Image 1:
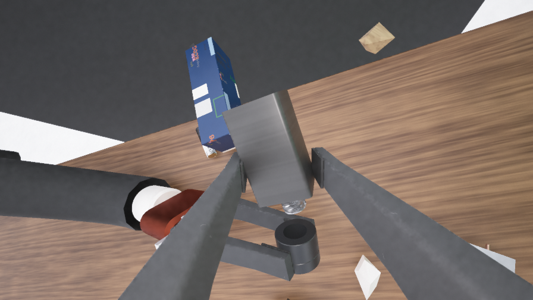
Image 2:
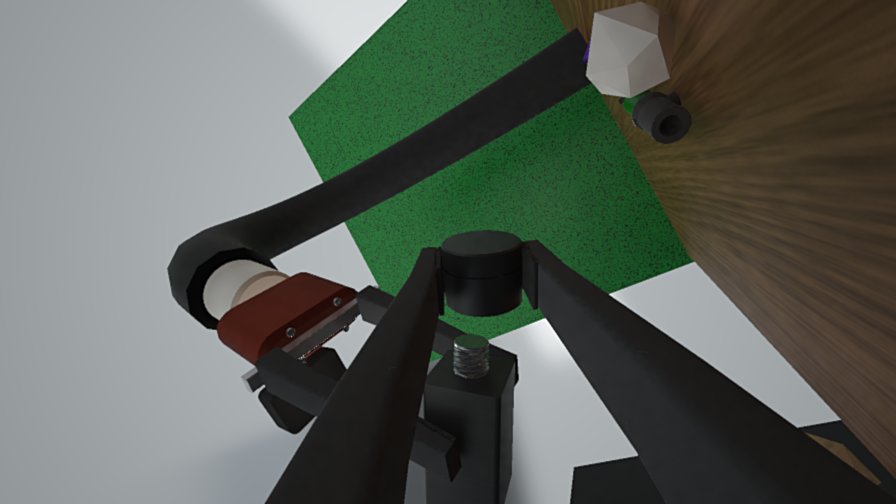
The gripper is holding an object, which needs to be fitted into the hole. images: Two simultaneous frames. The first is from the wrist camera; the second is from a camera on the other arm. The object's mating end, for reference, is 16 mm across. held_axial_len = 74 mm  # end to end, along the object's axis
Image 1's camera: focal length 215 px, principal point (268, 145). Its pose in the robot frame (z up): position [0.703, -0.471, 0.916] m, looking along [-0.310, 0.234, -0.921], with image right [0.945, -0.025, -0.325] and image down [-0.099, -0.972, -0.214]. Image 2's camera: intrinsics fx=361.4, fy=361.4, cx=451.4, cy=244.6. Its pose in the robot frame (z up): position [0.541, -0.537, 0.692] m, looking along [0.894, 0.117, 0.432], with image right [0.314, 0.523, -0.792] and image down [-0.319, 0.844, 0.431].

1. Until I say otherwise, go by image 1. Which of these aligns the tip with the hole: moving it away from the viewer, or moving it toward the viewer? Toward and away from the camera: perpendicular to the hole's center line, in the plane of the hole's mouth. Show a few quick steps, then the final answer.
Image 1: tip at (295, 207), hole at (295, 230)
Image 2: tip at (471, 340), hole at (483, 298)
Let g be the gap along the axis, d the offset away from image 1's camera, and s the offset to the right in image 1
s ≈ 2.9 mm
In image 1 it looks 14.0 mm out along the axis: 0.81 g + 0.59 d - 0.01 s = 14.0
In image 2 it looks -6.4 mm across the axis (right is positive): 0.87 d + 0.5 s = -6.4
Solving: g = 23.9 mm, d = -9.0 mm
Answer: away

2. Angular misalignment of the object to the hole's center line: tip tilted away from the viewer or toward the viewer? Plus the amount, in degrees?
toward, 1°
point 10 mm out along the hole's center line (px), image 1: (292, 218)
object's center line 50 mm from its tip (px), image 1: (269, 137)
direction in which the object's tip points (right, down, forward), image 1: [0.34, 0.92, 0.20]
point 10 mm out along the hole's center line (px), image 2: (485, 320)
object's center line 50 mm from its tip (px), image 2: (471, 442)
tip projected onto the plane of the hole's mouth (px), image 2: (468, 291)
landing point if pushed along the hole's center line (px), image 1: (300, 238)

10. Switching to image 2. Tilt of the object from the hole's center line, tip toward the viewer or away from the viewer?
away

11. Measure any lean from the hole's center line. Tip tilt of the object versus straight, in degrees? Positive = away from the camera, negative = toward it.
+9°
